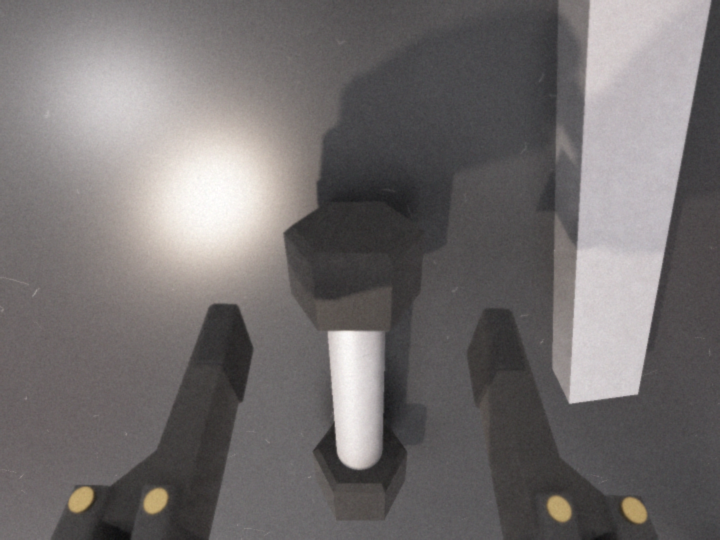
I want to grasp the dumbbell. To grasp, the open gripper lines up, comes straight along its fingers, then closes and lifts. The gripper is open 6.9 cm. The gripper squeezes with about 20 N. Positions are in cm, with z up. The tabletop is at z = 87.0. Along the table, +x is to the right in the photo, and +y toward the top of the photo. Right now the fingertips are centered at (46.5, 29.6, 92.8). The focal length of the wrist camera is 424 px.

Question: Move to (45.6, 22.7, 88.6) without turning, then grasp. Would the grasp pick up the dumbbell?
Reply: Yes.
